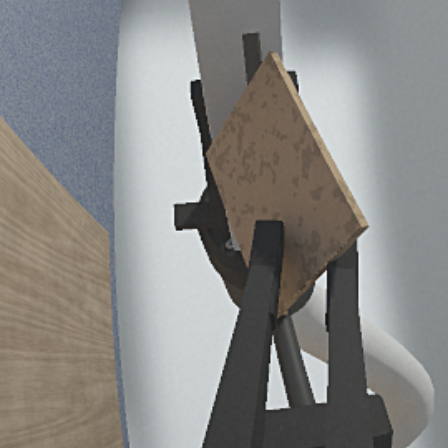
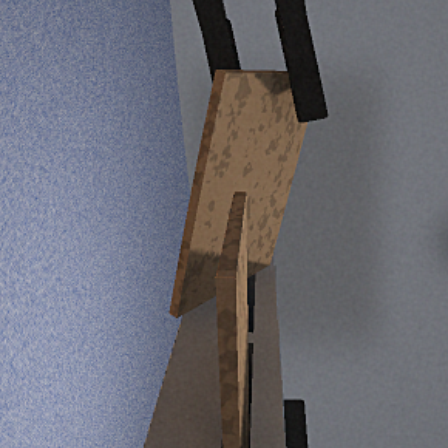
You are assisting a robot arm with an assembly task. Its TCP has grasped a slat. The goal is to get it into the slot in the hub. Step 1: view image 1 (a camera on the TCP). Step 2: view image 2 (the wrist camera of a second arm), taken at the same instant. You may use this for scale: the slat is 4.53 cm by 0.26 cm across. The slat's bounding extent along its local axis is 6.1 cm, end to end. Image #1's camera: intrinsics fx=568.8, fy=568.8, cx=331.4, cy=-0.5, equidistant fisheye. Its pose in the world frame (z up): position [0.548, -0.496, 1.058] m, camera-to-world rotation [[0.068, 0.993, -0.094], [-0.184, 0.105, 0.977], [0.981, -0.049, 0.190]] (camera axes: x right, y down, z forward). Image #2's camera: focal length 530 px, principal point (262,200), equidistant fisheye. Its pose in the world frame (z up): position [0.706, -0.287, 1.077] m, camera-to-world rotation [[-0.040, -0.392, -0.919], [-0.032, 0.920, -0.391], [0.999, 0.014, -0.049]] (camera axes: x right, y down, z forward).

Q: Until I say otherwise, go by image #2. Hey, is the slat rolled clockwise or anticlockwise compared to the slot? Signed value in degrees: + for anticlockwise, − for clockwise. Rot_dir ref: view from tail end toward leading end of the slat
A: -31
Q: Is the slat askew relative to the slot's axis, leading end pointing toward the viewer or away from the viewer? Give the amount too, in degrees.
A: Away, 7°
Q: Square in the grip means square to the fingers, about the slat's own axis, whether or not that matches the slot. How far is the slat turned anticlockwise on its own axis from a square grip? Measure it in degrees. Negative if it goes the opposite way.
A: -34
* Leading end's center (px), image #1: (238,106)
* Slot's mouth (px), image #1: (256,96)
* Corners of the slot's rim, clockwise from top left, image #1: (241,34), (259,32), (269,148), (254,149)
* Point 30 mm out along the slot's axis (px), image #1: (266,169)
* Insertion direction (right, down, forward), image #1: [-0.19, -0.53, 0.83]
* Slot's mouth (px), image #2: (246,291)
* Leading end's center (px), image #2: (225,287)
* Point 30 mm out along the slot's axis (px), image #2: (245,188)
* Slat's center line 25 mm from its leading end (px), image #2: (243,206)
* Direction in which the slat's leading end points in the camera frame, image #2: [-0.22, 0.91, 0.35]
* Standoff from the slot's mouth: 2.0 mm
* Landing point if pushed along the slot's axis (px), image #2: (225,293)
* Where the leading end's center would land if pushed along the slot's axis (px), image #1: (238,101)
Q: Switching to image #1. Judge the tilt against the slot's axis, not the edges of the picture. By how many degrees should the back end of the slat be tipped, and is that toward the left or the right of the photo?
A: 13°, toward the left.
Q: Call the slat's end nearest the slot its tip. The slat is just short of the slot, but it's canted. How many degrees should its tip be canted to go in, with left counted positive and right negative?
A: -13°
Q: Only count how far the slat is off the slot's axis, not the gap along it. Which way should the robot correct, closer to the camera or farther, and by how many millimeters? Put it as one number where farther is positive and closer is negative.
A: -1.5 mm
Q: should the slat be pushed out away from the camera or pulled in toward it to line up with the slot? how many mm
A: pulled in toward the camera, 1.5 mm
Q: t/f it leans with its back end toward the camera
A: false
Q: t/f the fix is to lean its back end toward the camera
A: true
